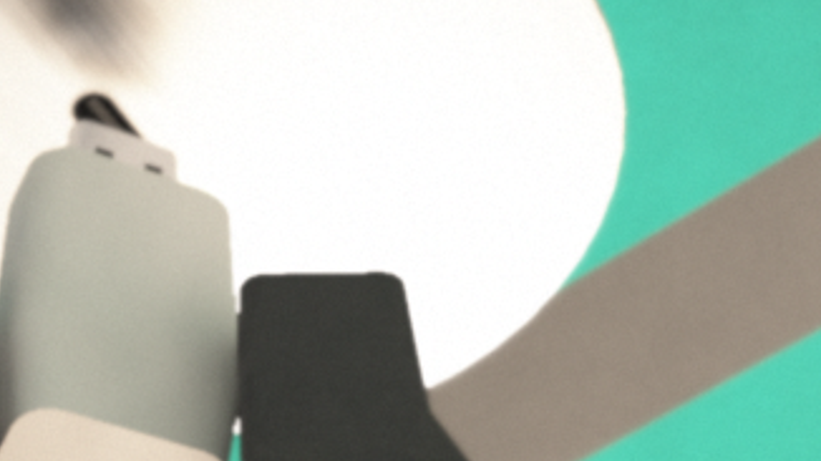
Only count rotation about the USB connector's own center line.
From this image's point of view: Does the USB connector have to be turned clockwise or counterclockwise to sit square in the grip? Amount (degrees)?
Counterclockwise, 24 deg

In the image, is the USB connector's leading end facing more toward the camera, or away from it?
Away

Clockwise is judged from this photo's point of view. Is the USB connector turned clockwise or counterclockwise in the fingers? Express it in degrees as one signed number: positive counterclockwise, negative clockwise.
-24

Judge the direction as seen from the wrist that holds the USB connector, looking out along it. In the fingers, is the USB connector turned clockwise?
Yes
